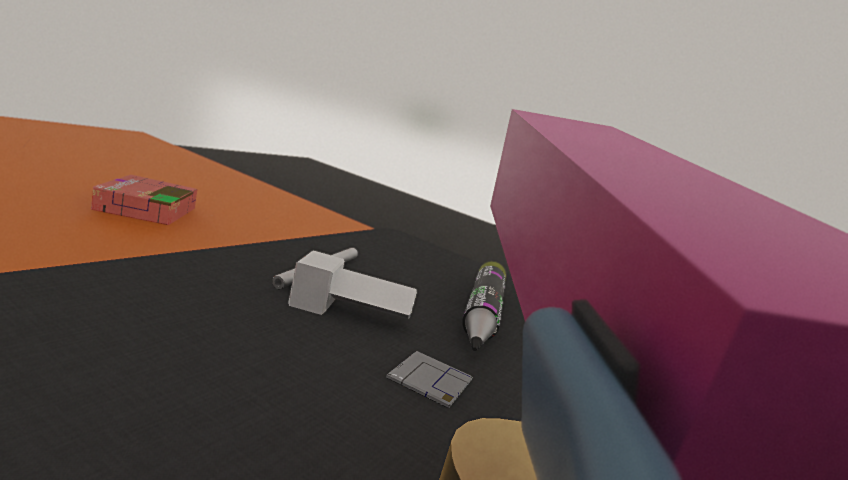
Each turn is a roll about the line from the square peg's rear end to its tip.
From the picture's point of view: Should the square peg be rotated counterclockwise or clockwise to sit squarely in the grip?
counterclockwise
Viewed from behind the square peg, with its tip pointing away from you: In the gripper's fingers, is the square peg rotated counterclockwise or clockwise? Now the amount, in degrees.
clockwise, 12°
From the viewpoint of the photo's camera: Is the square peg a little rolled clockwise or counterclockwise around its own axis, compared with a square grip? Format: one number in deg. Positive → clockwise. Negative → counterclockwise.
12
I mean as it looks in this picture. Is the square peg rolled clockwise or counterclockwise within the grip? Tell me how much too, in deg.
clockwise, 12°
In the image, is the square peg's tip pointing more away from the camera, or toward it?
away
